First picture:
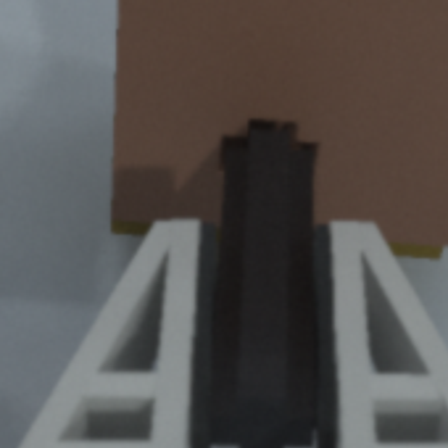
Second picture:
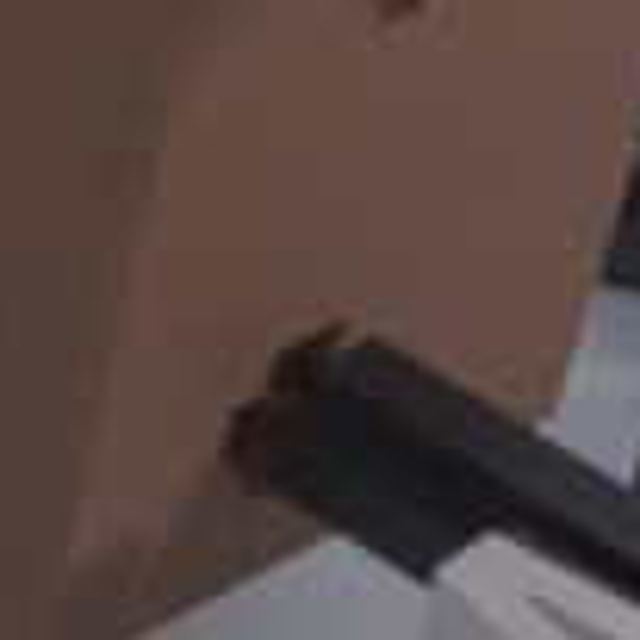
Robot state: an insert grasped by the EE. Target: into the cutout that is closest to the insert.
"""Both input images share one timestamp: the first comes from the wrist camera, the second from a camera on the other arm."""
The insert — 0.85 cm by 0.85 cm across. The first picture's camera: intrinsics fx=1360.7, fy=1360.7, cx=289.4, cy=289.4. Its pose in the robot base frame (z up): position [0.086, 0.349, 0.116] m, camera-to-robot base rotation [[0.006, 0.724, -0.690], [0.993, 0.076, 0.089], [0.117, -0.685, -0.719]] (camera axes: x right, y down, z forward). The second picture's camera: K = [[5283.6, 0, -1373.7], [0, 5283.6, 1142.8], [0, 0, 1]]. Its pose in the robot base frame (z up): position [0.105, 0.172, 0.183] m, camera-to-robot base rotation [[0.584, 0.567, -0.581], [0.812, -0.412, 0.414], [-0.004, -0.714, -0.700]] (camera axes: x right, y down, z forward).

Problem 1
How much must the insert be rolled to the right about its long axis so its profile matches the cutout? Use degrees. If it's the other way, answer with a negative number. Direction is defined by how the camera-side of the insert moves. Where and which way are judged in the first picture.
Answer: 6

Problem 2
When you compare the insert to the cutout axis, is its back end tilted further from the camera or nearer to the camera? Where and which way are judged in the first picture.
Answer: nearer

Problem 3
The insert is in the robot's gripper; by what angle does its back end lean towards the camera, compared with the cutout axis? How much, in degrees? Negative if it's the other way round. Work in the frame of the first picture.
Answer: 2

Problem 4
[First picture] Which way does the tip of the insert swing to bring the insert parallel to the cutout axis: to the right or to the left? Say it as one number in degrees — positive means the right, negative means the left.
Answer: -1

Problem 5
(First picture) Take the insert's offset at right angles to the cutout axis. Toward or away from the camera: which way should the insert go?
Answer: Away from the camera

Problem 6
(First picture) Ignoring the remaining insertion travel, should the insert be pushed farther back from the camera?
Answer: Yes.
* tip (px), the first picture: (269, 164)
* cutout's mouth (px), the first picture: (267, 158)
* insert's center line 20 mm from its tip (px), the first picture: (265, 312)
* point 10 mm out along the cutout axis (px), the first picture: (267, 228)
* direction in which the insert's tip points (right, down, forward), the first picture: [0.01, -0.70, 0.71]
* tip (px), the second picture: (334, 420)
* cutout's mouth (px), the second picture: (290, 418)
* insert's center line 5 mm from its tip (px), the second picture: (414, 469)
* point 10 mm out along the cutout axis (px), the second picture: (452, 520)
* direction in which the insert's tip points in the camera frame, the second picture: [-0.57, -0.55, 0.61]
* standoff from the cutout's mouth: 2.3 mm
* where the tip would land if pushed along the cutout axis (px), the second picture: (297, 396)
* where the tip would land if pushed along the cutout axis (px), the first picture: (269, 149)
